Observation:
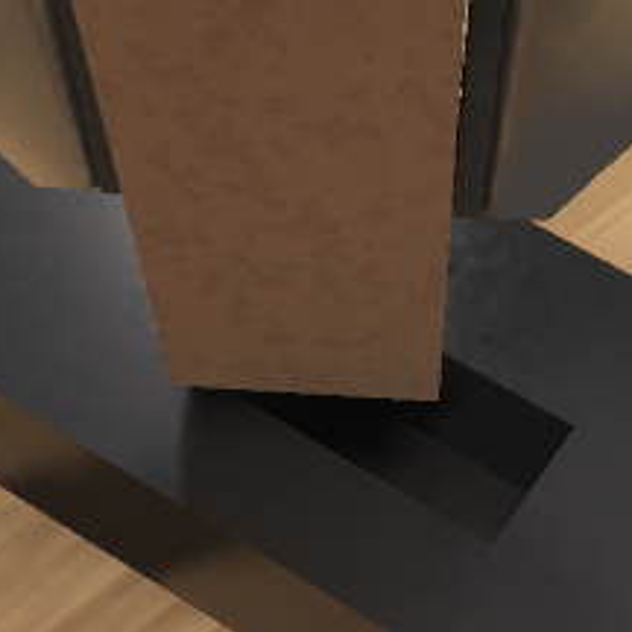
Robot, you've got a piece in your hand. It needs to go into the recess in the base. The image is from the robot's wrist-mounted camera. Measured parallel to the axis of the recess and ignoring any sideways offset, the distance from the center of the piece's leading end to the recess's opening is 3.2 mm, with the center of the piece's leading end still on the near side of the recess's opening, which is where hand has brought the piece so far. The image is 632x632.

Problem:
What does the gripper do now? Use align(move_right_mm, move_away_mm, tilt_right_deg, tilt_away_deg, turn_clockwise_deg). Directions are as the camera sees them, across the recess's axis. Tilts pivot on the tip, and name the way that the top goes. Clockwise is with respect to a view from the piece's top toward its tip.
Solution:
align(8.7, -5.1, 1, 2, 29)
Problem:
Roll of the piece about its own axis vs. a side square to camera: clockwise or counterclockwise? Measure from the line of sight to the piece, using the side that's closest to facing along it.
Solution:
Clockwise
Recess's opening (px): [406, 411]
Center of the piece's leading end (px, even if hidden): [310, 344]
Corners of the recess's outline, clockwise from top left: [326, 287], [575, 426], [492, 545], [239, 397]
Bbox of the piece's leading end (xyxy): [181, 292, 437, 398]
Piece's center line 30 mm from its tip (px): [290, 114]
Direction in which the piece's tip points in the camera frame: [0.01, 0.31, 0.95]
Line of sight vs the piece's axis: 32°
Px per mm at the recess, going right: 11.0
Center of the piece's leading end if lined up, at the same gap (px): [407, 392]
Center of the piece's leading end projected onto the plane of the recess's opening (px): [311, 364]
